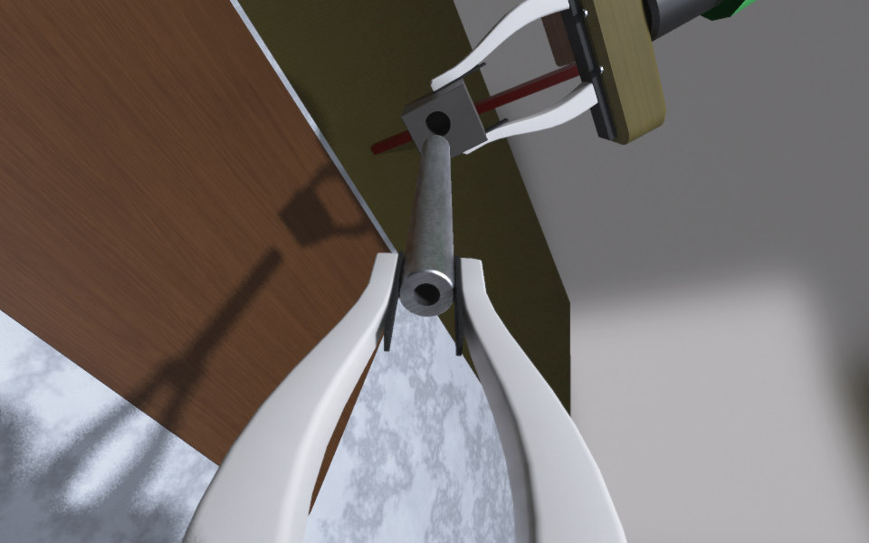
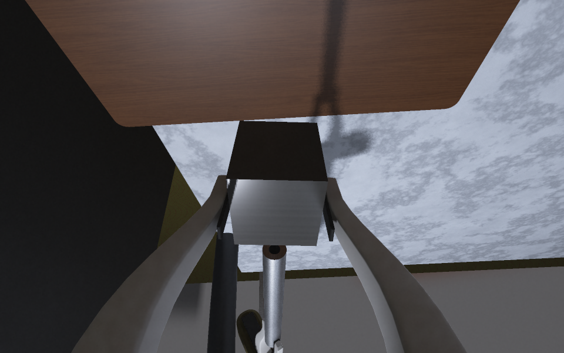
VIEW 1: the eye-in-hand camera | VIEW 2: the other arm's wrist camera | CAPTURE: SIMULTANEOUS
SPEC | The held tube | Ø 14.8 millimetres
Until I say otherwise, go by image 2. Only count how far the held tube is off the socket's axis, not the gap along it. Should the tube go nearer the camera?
Yes

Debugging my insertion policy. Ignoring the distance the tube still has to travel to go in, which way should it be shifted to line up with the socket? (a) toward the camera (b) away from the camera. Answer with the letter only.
a

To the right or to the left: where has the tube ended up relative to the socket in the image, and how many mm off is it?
To the right, 3.7 mm
